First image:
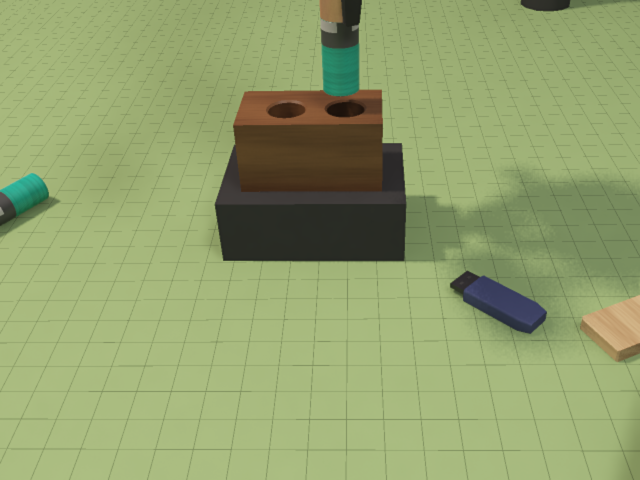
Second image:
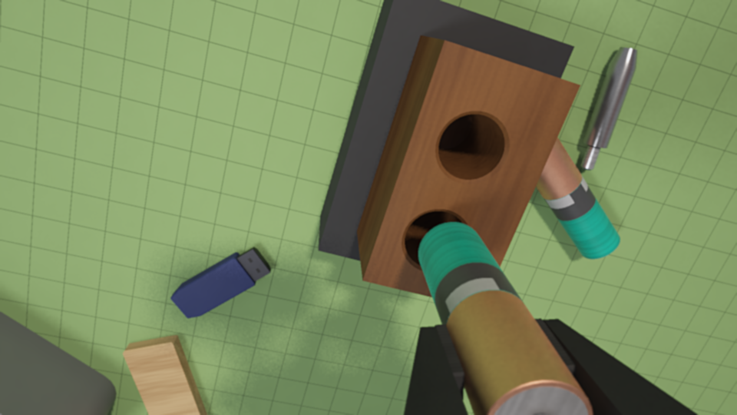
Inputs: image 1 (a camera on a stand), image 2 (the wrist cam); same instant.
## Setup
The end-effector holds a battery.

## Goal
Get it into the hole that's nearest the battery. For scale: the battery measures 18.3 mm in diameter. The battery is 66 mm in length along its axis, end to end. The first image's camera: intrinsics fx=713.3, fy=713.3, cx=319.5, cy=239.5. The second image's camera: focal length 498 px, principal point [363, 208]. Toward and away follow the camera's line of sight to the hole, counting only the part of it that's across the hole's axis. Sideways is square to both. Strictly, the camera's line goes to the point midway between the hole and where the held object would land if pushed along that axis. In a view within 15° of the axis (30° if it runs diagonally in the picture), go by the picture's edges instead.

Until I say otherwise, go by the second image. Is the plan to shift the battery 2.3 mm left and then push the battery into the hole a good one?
Yes. It's already straight, so go ahead.
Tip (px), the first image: [341, 89]
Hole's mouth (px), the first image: [345, 108]
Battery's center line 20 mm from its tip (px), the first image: [340, 50]
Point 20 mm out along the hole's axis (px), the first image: [344, 70]
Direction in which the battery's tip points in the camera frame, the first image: [0.04, 0.81, 0.59]
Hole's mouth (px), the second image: [436, 241]
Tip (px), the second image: [450, 251]
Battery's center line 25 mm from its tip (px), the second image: [473, 297]
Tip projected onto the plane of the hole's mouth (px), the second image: [443, 237]
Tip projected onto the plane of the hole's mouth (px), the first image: [341, 107]
